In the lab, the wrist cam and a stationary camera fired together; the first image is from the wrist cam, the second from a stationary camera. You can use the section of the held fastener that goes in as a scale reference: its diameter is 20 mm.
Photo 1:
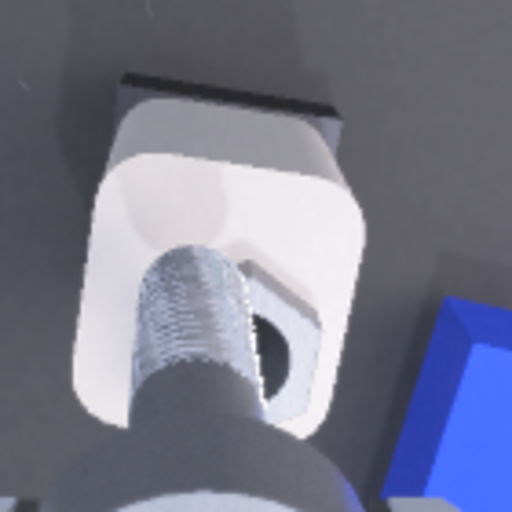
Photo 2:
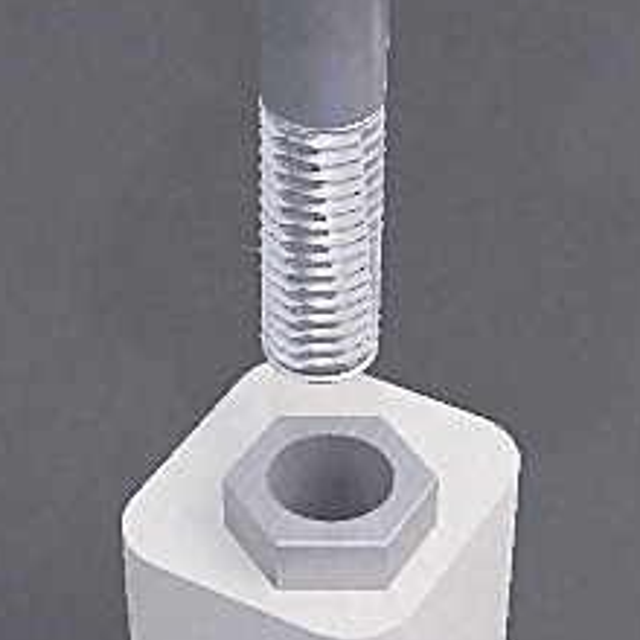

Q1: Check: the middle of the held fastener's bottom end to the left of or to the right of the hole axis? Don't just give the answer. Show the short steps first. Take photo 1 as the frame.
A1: Tip at (192, 293), hole at (237, 361)
Gap along the axis ≈ 10.9 mm
Pushed straight in, it lands at (192, 274)
Its miss has a component of 40.5 px to the left
Scale that way ≈ 5.09 px/mm
Offset = 40.5 / 5.09 = 8.0 mm
So: Left
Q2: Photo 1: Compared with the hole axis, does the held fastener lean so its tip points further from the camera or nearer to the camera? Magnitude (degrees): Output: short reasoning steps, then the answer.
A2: If it were straight, the held fastener would be seen about 20° from end-on
It's seen about 20° from end-on
Its back end leans 20 - 20 = 0°
So: 0°
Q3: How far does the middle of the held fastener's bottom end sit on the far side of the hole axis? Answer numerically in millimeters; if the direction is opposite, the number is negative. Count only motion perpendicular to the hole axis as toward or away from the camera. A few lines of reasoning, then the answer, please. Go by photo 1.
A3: Photo 1: tip at (192, 293), hole at (237, 361)
Photo 2: tip at (319, 348), hole at (330, 477)
Let g be the gap along the axis, d the offset away from photo 1's camera, and s the offset to the right in photo 1
s ≈ -7.9 mm
In photo 1 it looks -13.2 mm out along the axis: 0.4 g + 0.92 d + 0.04 s = -13.2
In photo 2 it looks 21.8 mm out along the axis: 0.73 g - 0.65 d - 0.21 s = 21.8
Solving: g = 10.9 mm, d = -18.7 mm
So: -18.7
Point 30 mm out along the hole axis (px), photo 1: (243, 430)
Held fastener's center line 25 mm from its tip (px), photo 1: (194, 346)
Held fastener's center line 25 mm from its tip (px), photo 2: (321, 231)
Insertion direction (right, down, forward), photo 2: [0.02, 0.72, 0.70]
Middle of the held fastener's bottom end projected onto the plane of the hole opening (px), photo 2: (319, 397)
